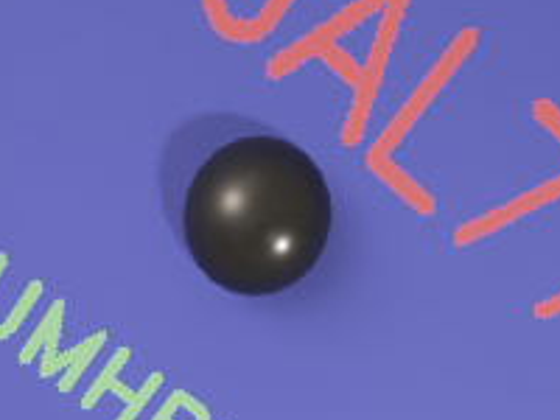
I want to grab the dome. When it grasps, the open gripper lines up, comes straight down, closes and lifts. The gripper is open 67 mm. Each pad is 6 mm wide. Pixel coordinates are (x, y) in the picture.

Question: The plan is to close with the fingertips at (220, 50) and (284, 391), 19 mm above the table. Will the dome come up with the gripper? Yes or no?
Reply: No
